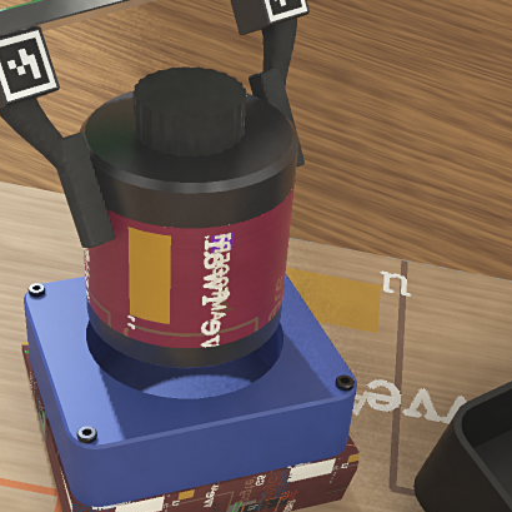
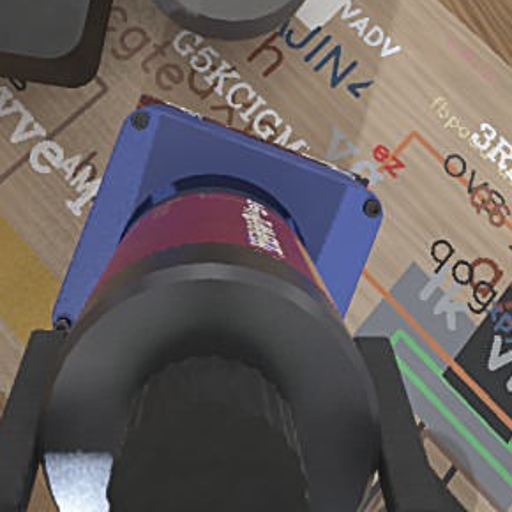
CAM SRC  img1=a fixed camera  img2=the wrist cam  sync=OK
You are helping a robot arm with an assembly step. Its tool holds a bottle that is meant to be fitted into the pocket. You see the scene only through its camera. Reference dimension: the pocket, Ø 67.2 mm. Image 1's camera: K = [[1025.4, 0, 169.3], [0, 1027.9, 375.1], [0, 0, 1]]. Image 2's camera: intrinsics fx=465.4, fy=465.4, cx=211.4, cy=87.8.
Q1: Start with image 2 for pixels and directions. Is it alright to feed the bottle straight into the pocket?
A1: Yes. It's lined up and straight, so guide it straight in.
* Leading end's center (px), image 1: (184, 309)
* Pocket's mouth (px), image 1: (184, 332)
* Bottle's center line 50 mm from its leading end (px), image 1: (187, 177)
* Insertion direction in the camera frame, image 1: [-0.01, 0.75, 0.66]
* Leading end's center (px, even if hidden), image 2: (211, 284)
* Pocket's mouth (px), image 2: (211, 270)
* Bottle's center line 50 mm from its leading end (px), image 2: (209, 385)
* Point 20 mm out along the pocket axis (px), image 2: (210, 297)
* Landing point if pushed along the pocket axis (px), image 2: (211, 272)
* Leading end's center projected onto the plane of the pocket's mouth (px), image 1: (183, 331)
